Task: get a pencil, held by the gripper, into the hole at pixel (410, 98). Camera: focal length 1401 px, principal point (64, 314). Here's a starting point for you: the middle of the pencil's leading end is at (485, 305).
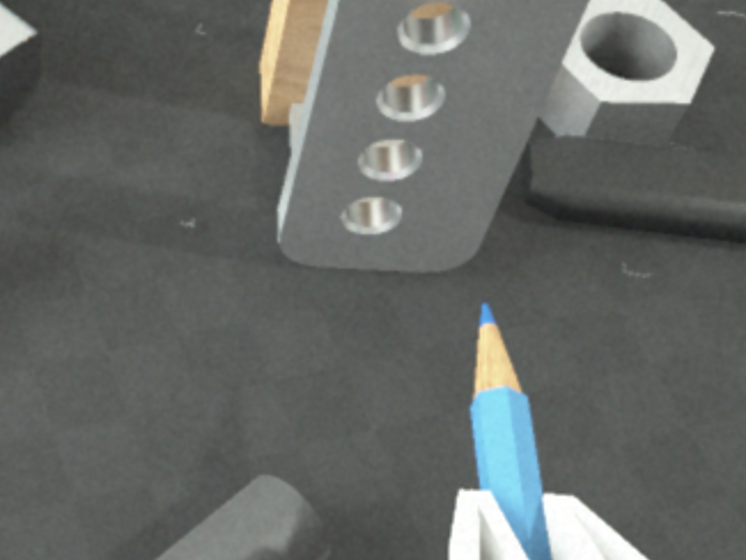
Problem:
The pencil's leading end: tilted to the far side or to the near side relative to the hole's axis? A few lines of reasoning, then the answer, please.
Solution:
If it were straight, the pencil would be seen about 56° from end-on
It's seen about 51° from end-on
Its rear end leans 56 - 51 = 5° to the near side, so its leading end points to the far side
Answer: far side
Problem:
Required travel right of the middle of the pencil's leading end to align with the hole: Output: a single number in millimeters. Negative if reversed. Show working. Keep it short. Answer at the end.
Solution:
Leading end at (485, 305), hole at (410, 98)
Gap along the axis ≈ 26.6 mm
Pushed straight in, it lands at (464, 153)
Its miss has a component of 46.1 px right
Scale that way ≈ 7.34 px/mm
Offset = 46.1 / 7.34 = 6.3 mm
Answer: -6.3
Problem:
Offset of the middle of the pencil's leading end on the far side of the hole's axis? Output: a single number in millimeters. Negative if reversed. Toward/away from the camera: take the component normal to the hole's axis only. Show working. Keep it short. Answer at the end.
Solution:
Leading end at (485, 305), hole at (410, 98)
Gap along the axis ≈ 26.6 mm
Pushed straight in, it lands at (464, 153)
Its miss has a component of 63.0 px to the far side
Scale that way ≈ 4.63 px/mm
Offset = 63.0 / 4.63 = 13.6 mm
Answer: 13.6
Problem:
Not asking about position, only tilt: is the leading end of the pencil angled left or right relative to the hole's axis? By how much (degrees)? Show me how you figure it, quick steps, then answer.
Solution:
Leading end at (485, 305)
30 mm back along its center line: (512, 497)
If it were straight, that would be at (513, 508)
The difference has a component of 0.3 px left
At about 8.59 px/mm, that's 0.3 / 8.59 = 0.0 mm
Its rear end leans asin(0.0 / 30) = 0° that way
Answer: 0 deg
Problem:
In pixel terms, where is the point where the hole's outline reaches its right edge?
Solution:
(438, 93)
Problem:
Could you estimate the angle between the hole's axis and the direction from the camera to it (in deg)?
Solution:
48 deg
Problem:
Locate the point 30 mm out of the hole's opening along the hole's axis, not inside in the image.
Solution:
(430, 274)
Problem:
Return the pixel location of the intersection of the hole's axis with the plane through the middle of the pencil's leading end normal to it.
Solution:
(428, 253)
